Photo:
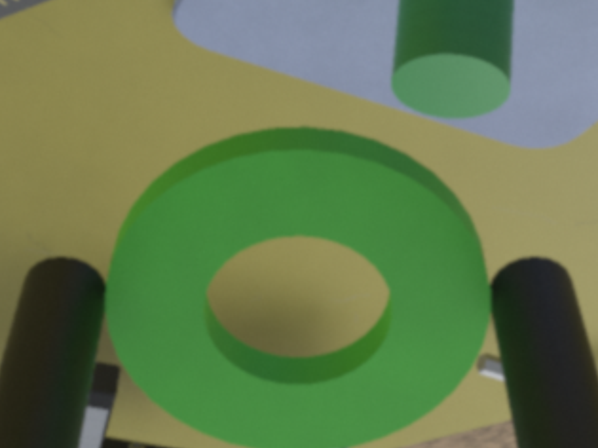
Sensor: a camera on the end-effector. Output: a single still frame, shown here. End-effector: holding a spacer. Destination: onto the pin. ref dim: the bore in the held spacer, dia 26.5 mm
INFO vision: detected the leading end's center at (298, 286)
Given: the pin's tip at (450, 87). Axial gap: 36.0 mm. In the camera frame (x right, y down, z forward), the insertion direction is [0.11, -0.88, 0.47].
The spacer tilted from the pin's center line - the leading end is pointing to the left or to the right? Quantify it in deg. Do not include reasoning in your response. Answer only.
5.8° left

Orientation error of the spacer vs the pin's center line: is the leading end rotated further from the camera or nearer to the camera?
Further

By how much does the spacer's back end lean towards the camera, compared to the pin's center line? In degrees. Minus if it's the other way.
28.9

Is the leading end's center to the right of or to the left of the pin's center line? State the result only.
Left

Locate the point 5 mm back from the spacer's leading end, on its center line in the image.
(298, 308)

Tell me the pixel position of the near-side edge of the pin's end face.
(456, 54)

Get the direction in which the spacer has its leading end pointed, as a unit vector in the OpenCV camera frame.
[0.00, -0.55, 0.84]

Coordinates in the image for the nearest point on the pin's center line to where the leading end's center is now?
(435, 300)

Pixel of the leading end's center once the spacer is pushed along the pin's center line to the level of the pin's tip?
(323, 76)
